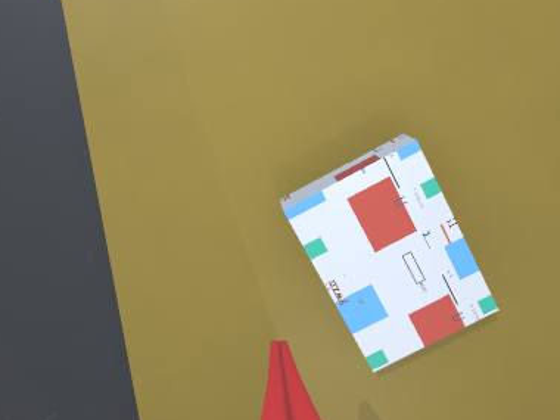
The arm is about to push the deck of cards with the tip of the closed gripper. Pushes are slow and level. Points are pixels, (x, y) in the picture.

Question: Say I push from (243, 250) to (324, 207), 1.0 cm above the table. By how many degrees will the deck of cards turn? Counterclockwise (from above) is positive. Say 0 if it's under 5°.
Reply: -16
